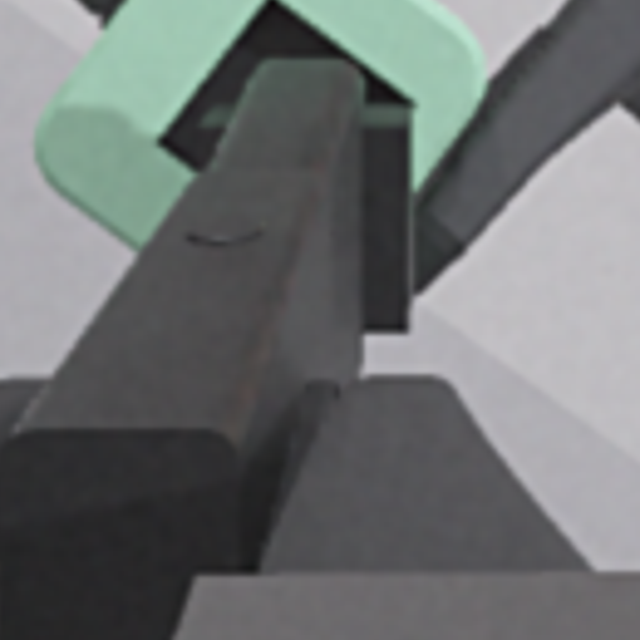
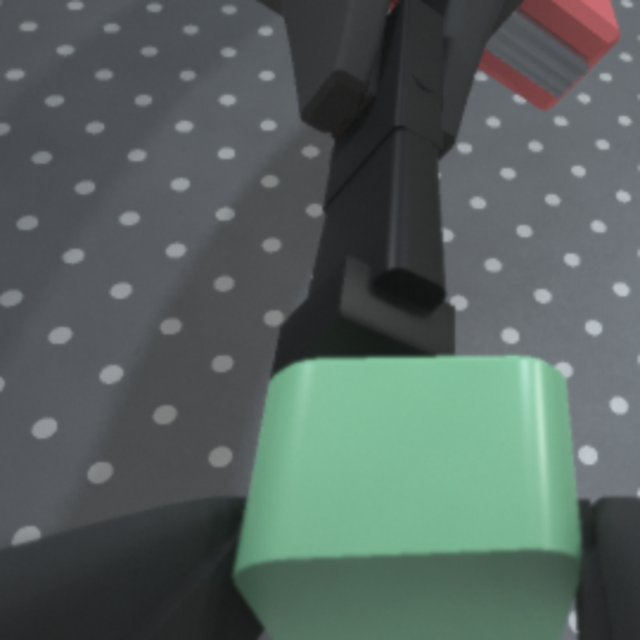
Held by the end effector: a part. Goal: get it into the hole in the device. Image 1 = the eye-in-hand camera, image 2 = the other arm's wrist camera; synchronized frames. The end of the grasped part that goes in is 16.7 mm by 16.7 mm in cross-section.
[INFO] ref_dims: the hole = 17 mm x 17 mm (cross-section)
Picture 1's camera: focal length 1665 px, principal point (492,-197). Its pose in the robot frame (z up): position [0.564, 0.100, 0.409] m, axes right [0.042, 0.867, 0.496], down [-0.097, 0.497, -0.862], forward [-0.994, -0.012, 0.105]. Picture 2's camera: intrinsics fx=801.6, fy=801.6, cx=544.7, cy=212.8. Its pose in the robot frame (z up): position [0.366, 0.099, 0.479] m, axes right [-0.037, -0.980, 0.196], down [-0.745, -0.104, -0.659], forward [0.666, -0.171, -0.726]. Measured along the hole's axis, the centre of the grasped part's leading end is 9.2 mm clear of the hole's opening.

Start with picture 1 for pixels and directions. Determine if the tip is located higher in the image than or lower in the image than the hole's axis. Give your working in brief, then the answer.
Tip at (314,201), hole at (287,123)
Gap along the axis ≈ 9.2 mm
Pushed straight in, it lands at (318,186)
Its miss has a component of 62.9 px toward the bottom of the picture
Scale that way ≈ 11.23 px/mm
Offset = 62.9 / 11.23 = 5.6 mm
Answer: lower
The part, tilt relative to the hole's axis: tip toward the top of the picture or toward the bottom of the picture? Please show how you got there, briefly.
Tip at (314,201)
50 mm back along its center line: (230,428)
If it were straight, that would be at (277,341)
The difference has a component of 87.6 px toward the bottom of the picture
At about 18.73 px/mm, that's 87.6 / 18.73 = 4.7 mm
Its rear end leans asin(4.7 / 50) = 5° that way, so its tip points toward the top of the picture
Answer: up
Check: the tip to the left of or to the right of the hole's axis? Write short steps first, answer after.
Tip at (314,201), hole at (287,123)
Gap along the axis ≈ 9.2 mm
Pushed straight in, it lands at (318,186)
Its miss has a component of 32.0 px to the right
Scale that way ≈ 11.13 px/mm
Offset = 32.0 / 11.13 = 2.9 mm
Answer: right
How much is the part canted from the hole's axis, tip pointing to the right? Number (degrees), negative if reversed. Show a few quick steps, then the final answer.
Tip at (314,201)
50 mm back along its center line: (230,428)
If it were straight, that would be at (277,341)
The difference has a component of 45.6 px to the left
At about 18.38 px/mm, that's 45.6 / 18.38 = 2.5 mm
Its rear end leans asin(2.5 / 50) = 3° that way, so its tip points to the right
Answer: +3
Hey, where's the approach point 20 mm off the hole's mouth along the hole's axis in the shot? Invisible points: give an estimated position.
(272,150)
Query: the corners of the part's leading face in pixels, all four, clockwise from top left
(220,108), (407,107), (408,294), (221,295)
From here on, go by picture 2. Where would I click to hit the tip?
(362,372)
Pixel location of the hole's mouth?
(402,428)
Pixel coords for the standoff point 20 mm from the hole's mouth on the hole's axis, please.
(410,290)
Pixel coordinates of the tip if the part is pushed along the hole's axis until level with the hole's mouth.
(355,440)
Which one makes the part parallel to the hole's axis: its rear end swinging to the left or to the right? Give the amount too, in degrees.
0°
